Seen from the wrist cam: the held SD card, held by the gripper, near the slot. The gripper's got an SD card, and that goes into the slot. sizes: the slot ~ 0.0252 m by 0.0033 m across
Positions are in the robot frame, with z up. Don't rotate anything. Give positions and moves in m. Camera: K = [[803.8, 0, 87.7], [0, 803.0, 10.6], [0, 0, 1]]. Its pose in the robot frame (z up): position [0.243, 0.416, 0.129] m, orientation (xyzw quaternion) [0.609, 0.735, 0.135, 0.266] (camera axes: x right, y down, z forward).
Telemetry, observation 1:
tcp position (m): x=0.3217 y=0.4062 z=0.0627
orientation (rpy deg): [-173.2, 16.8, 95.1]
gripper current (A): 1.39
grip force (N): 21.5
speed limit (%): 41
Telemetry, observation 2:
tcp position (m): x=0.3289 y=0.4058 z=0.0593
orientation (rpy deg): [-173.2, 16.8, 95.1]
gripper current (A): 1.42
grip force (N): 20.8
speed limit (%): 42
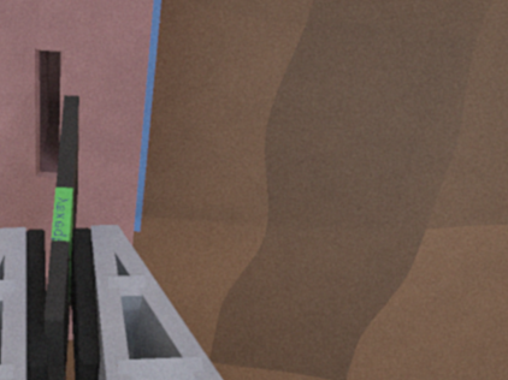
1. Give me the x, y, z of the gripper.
x=0.3289 y=0.4058 z=0.0593
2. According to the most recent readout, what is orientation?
[-173.2, 16.8, 95.1]
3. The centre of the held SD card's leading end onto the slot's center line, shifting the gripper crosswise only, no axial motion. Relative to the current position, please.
x=0.0029 y=-0.0042 z=0.0006
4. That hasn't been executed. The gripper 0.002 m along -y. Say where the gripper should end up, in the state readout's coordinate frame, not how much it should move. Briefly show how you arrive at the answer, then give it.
Now at x=0.3289 y=0.4058 z=0.0593
Move by x=0.0000 y=-0.0020 z=0.0000
x: 0.3289 + 0.0000 = 0.3289
y: 0.4058 - 0.0020 = 0.4038
z: 0.0593 + 0.0000 = 0.0593
So: x=0.3289 y=0.4038 z=0.0593
